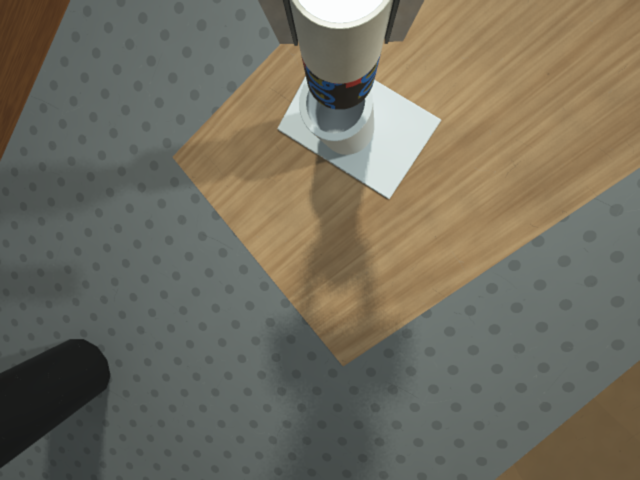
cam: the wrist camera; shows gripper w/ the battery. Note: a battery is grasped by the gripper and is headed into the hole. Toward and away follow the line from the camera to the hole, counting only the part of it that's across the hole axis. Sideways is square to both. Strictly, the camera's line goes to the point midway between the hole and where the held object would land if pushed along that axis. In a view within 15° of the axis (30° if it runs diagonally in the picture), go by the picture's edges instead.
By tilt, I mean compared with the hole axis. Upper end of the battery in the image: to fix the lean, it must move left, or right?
left

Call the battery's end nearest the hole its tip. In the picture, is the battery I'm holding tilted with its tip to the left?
Yes

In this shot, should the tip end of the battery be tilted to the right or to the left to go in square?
It should be tilted to the right.

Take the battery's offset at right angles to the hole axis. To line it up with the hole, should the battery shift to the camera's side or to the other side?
the camera's side

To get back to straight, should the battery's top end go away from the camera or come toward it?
Toward

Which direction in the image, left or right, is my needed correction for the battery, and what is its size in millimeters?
Left, 7.7 mm
